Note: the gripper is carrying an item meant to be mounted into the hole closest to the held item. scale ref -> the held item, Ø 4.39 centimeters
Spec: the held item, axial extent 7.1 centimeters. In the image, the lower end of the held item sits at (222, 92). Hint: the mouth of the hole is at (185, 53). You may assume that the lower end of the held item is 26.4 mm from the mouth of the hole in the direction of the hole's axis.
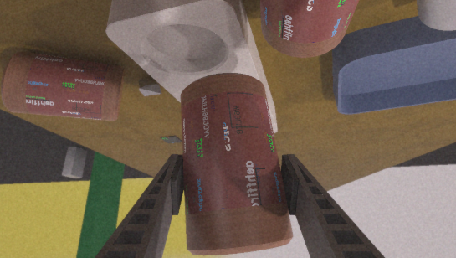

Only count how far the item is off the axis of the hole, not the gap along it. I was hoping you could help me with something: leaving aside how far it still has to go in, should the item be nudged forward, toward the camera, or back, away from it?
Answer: back
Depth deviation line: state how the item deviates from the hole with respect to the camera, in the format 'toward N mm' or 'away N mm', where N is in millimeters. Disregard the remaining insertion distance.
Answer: toward 3.9 mm
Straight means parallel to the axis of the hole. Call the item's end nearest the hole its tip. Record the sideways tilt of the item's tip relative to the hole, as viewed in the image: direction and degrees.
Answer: Left, 4.5°
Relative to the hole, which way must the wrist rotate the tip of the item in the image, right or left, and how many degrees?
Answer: Right, 4.5 degrees
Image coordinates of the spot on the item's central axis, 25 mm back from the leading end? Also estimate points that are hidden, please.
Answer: (227, 138)
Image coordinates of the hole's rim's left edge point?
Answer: (143, 52)
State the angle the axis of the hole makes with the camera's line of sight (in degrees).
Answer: 55.6
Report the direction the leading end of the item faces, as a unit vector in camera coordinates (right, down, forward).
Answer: [-0.11, -0.90, 0.42]
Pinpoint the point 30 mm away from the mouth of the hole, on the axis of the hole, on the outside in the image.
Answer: (183, 101)
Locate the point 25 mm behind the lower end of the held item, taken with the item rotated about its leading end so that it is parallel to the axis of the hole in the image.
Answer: (223, 138)
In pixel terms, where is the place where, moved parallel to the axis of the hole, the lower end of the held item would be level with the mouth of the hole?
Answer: (221, 50)
